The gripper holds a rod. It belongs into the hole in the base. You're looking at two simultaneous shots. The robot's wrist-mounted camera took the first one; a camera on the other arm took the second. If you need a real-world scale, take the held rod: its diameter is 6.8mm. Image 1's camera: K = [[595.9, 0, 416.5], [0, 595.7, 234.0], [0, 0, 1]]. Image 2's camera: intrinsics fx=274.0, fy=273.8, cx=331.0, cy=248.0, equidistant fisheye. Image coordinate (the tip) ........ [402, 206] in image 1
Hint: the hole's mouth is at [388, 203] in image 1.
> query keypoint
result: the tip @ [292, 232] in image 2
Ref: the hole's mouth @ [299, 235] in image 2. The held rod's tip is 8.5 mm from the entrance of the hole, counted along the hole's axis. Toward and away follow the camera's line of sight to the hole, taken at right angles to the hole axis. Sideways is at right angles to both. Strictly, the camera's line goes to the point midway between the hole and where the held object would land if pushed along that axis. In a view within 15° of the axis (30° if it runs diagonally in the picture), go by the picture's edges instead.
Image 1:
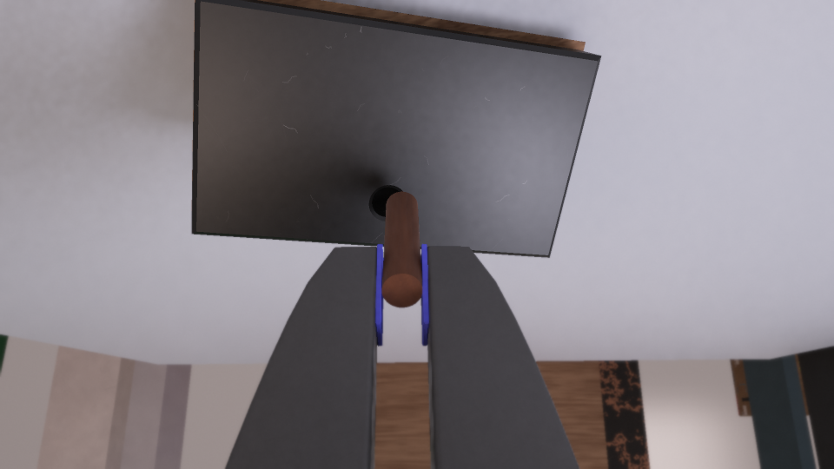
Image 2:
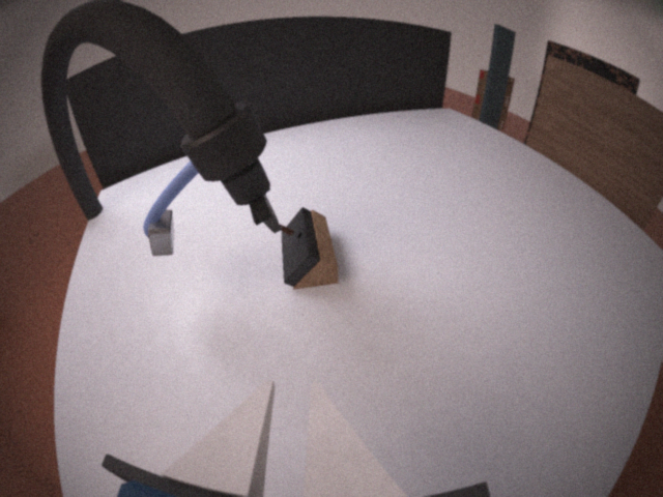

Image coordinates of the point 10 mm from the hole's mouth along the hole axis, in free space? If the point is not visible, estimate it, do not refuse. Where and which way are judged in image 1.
[394, 219]
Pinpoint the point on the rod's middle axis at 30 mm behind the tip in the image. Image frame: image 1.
[402, 281]
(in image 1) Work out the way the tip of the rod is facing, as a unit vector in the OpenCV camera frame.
[-0.02, -0.47, 0.88]
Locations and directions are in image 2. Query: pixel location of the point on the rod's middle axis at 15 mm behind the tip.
[281, 228]
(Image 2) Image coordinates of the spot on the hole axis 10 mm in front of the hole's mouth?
[292, 231]
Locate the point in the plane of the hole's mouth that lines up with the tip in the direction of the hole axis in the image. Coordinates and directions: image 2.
[298, 235]
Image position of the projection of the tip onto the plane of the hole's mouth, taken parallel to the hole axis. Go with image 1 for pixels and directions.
[396, 193]
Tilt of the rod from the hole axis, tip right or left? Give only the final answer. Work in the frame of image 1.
right
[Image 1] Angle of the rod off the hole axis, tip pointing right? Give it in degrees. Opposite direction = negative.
10
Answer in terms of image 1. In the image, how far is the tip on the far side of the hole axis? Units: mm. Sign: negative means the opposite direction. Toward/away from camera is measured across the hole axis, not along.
-1.5
